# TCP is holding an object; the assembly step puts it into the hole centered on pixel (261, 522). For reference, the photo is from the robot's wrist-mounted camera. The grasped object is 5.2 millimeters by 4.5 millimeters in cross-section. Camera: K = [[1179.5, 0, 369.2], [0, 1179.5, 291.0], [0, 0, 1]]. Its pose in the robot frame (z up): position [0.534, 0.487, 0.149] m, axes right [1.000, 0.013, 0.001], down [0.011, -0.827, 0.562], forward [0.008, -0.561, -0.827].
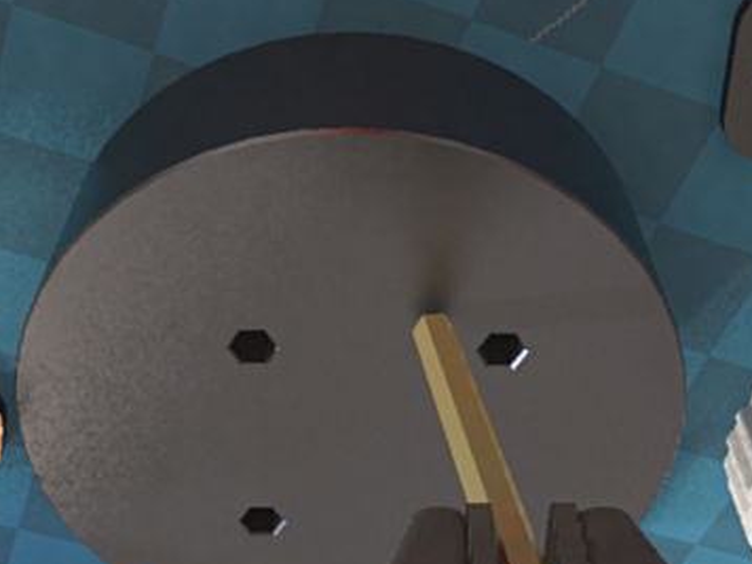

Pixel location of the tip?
[432, 328]

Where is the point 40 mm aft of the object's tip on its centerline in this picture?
[509, 543]

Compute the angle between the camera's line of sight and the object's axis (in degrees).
32°

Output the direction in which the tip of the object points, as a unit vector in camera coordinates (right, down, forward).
[-0.13, -0.48, 0.87]

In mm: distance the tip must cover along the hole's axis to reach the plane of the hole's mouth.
2 mm

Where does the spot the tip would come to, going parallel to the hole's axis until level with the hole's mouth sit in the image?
[432, 320]

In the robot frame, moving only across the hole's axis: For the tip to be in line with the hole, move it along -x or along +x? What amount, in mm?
-x, 22 mm

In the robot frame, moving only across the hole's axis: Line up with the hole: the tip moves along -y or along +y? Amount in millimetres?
-y, 35 mm

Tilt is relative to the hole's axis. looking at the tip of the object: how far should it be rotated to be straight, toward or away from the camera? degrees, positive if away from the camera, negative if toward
-6°

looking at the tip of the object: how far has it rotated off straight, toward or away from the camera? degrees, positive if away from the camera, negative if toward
+6°

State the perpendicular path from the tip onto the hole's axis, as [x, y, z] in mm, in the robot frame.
[-22.5, -35.3, 0.0]

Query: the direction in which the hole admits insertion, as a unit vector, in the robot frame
[0.00, 0.00, -1.00]

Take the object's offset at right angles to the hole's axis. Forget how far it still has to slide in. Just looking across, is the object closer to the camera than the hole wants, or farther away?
closer

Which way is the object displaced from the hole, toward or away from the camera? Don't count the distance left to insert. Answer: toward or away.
toward

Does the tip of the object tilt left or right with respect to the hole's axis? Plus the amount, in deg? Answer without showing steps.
left, 7°
